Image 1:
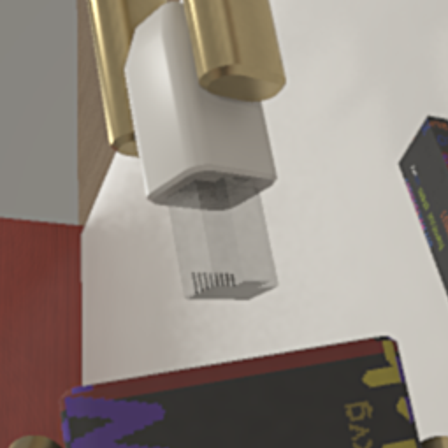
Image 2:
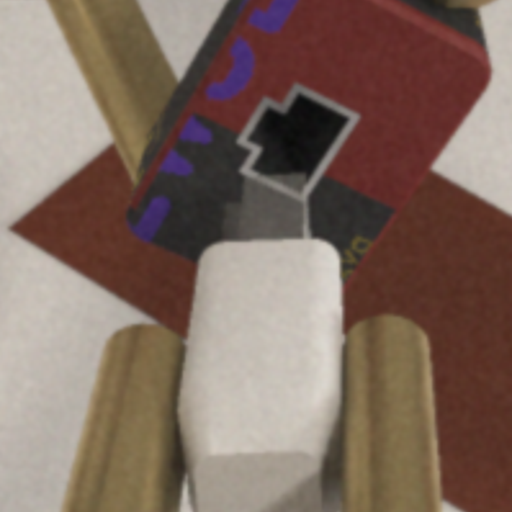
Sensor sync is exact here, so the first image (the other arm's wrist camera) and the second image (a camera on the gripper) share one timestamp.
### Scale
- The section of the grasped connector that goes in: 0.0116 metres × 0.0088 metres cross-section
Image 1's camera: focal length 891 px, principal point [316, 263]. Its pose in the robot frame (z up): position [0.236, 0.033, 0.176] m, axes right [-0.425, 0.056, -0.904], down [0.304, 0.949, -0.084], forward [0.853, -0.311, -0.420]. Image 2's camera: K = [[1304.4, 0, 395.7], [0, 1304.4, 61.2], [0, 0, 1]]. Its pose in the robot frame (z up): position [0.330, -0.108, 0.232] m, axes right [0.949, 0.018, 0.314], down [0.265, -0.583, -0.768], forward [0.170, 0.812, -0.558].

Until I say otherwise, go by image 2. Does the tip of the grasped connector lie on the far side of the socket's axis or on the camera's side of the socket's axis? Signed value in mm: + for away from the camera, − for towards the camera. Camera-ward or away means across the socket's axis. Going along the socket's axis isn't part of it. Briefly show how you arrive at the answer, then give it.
Image 2: tip at [278, 218], socket at [299, 143]
Image 1: tip at [232, 293], socket at [221, 377]
Let g be the gap along the axis, d the offset away from image 2's camera, and s the offset to the right in image 2
s ≈ -1.8 mm
In image 2 it looks 8.3 mm out along the axis: 0.51 g + 0.86 d + 0.01 s = 8.3
In image 1 it looks 11.0 mm out along the axis: 0.99 g - 0.08 d - 0.11 s = 11.0
Solving: g = 11.2 mm, d = 3.1 mm
Answer: 3.1
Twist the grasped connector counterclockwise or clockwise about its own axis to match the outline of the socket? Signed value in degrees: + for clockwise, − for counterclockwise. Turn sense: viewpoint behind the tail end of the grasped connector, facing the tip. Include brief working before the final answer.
Across its tip, its midline runs from [238, 220] to [318, 216]
Matched to the socket, that would run from [242, 202] to [313, 234]
So it's rolled about 32° counterclockwise
Answer: 32
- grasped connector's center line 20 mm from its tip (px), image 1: [207, 159]
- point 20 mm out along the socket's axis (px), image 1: [195, 236]
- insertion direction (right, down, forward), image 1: [0.20, 0.95, -0.24]
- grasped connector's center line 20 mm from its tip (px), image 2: [271, 335]
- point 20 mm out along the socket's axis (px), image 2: [293, 242]
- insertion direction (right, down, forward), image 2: [-0.03, -0.45, 0.89]
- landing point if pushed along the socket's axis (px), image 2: [282, 165]
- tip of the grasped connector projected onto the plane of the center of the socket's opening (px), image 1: [247, 372]
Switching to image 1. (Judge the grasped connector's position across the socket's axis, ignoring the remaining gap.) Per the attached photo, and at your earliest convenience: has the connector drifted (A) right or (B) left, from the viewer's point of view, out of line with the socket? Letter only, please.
A
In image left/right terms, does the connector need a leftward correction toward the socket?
Yes
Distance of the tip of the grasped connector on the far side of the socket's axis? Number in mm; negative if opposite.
0.3
